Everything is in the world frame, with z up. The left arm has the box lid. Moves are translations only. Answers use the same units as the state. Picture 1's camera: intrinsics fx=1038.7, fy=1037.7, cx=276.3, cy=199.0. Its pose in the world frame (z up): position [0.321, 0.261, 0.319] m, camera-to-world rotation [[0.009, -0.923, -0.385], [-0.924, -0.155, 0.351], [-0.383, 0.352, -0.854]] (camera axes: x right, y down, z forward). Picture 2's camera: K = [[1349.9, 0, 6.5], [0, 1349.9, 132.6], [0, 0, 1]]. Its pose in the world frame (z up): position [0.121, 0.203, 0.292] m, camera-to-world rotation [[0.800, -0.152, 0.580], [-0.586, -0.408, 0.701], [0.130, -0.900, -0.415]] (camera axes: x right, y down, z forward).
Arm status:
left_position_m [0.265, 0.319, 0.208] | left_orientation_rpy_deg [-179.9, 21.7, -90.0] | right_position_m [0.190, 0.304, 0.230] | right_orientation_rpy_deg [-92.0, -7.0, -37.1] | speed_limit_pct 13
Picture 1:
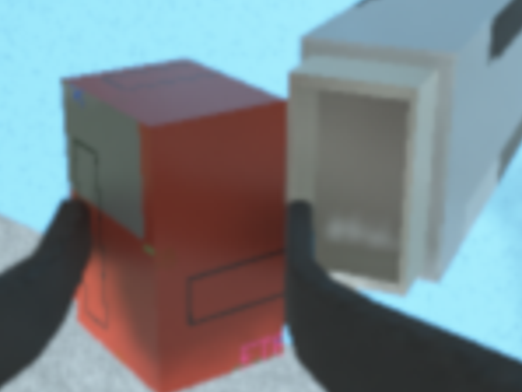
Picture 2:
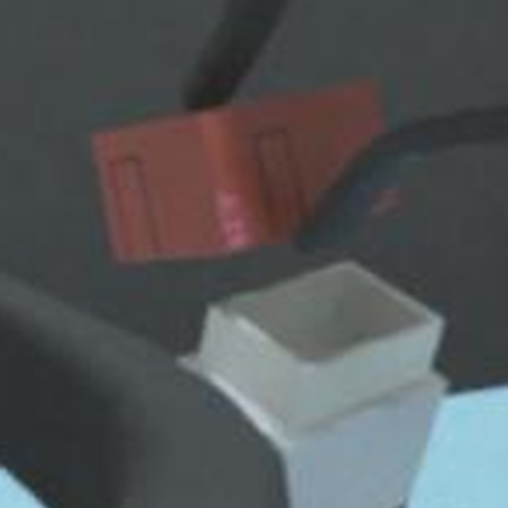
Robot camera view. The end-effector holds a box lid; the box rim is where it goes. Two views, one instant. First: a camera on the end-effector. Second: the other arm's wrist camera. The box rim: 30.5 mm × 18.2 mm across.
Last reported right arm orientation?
[-92.0, -7.0, -37.1]

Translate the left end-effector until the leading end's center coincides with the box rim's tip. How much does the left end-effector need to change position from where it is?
[0.002, -0.014, -0.006]

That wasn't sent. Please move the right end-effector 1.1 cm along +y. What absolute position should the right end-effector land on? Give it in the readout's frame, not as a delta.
[0.190, 0.315, 0.230]
